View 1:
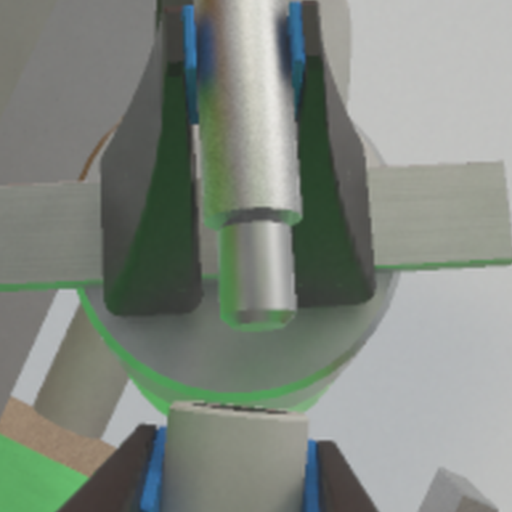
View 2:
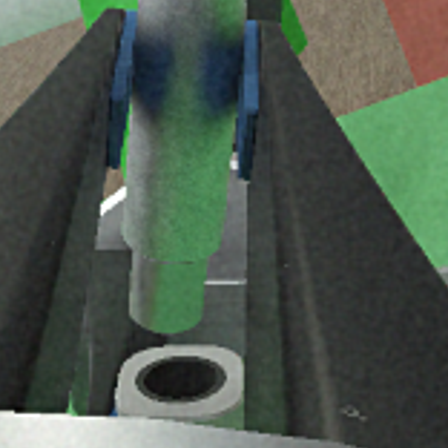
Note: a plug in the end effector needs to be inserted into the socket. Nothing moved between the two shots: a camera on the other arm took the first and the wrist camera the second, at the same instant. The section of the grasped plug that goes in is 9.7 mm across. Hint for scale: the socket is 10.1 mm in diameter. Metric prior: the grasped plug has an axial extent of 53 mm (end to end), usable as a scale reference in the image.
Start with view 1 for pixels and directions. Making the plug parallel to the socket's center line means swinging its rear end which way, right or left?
Right
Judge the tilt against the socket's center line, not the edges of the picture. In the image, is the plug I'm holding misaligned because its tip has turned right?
Yes
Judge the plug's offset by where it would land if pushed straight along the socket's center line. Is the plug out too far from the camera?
Yes
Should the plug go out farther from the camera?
No
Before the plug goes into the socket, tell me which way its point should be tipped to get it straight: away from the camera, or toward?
Away
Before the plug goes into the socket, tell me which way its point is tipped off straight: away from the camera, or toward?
Toward
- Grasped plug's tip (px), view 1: [259, 326]
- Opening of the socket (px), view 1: [240, 408]
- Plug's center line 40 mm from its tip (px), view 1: [241, 36]
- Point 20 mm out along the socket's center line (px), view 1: [255, 251]
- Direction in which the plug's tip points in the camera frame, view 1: [0.05, 0.97, -0.26]
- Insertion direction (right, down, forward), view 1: [-0.09, 0.99, -0.11]
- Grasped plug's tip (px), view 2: [164, 318]
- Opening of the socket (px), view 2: [180, 379]
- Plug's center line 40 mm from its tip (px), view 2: [188, 52]
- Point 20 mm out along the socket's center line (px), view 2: [171, 251]
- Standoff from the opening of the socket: 10.6 mm
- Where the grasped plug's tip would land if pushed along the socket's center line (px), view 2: [170, 384]
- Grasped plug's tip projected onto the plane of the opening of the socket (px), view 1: [251, 409]
